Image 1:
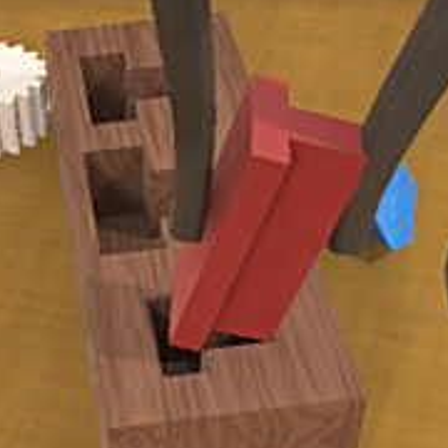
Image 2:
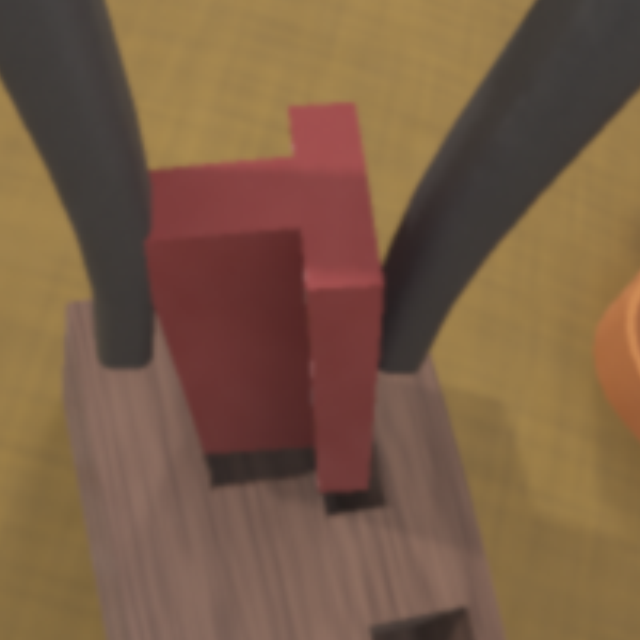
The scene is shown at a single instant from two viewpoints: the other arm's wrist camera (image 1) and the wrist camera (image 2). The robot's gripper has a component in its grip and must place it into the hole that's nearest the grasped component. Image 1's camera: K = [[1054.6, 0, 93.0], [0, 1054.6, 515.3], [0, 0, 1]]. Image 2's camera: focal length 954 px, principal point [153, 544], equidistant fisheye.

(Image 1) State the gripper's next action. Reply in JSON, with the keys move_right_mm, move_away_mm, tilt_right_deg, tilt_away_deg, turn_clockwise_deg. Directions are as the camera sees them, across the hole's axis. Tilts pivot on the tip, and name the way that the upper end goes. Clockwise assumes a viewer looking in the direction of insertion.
{"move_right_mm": -2.5, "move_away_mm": 0.9, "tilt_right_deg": -17, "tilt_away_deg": 5, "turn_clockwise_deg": -11}
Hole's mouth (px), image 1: [210, 328]
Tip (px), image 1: [220, 315]
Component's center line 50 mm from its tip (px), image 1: [292, 168]
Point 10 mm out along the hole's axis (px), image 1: [211, 300]
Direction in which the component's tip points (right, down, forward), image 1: [-0.22, 0.50, 0.84]
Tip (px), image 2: [281, 419]
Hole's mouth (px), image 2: [288, 436]
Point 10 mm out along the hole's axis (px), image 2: [303, 416]
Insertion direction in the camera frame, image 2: [-0.11, 0.22, 0.97]
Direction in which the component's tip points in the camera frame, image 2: [0.18, 0.30, 0.94]
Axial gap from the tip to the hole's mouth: 5.4 mm
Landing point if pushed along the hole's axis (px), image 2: [274, 430]
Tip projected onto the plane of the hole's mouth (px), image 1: [220, 331]

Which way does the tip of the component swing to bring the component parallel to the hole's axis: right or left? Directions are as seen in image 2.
Left

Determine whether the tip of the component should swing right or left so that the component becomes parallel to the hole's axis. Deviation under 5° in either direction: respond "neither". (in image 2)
Left
